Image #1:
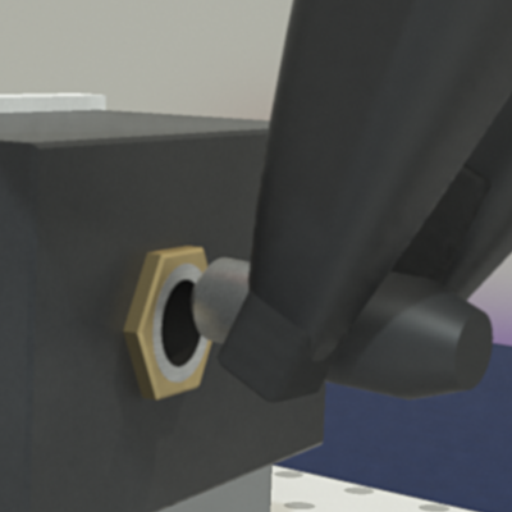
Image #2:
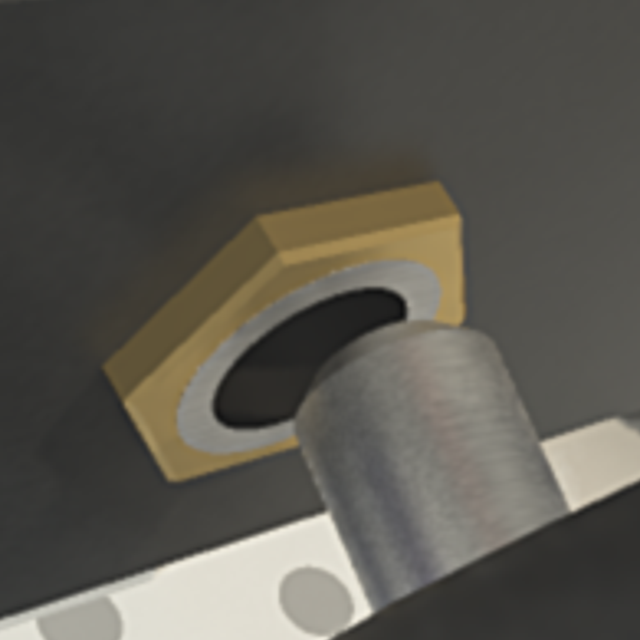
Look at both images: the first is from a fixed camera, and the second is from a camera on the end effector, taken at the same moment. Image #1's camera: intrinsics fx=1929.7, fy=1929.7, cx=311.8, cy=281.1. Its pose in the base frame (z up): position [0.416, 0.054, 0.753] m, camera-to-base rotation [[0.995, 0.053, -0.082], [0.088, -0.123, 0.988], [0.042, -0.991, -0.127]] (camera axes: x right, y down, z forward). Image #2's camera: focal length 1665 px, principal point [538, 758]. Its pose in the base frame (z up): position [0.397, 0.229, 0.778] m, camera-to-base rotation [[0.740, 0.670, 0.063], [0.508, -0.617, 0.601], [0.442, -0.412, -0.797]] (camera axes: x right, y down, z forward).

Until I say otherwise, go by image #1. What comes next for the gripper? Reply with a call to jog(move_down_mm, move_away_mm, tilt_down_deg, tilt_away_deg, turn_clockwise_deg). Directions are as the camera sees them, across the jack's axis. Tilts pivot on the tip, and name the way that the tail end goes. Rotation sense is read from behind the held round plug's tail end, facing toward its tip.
jog(3.4, -0.4, -4, 6, 0)
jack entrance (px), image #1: [182, 323]
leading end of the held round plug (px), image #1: [208, 297]
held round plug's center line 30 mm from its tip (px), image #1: [425, 340]
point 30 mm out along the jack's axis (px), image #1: [412, 349]
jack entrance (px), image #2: [311, 360]
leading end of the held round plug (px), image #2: [383, 364]
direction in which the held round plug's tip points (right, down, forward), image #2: [-0.40, -0.90, 0.17]
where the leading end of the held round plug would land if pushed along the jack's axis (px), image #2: [351, 313]
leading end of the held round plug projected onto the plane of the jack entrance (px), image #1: [187, 295]
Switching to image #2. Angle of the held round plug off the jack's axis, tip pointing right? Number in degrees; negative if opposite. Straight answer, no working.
8
